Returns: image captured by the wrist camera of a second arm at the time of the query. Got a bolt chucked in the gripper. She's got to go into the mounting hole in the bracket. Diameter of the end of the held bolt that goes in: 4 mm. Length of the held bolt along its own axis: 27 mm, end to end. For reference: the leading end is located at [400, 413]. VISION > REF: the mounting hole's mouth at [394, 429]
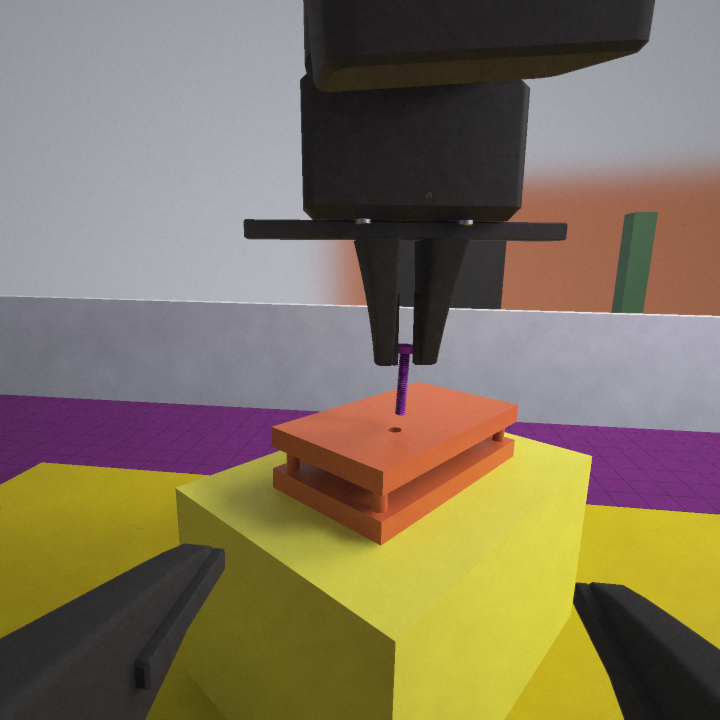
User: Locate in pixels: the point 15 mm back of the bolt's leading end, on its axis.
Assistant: [403, 375]
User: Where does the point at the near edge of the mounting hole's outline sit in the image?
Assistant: [394, 432]
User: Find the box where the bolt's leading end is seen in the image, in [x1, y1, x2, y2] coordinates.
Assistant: [394, 412, 405, 415]
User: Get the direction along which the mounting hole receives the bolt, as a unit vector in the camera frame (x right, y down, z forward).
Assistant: [-0.02, 0.98, 0.22]
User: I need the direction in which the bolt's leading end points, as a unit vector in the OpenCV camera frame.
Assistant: [-0.06, 0.98, 0.21]
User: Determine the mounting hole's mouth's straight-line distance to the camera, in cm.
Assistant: 17.4 cm
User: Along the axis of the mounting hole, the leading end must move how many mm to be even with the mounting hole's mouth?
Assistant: 4.5 mm
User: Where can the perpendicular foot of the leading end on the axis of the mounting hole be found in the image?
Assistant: [394, 418]
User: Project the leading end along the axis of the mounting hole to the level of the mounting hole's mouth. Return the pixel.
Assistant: [399, 425]
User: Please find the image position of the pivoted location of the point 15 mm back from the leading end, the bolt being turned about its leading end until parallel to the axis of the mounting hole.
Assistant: [401, 375]
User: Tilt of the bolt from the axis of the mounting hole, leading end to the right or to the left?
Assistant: Left
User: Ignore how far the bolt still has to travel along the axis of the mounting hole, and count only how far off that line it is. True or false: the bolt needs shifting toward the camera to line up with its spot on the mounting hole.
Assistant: True
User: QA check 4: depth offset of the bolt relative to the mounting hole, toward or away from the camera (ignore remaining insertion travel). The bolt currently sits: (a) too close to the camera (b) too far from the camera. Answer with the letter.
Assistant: b
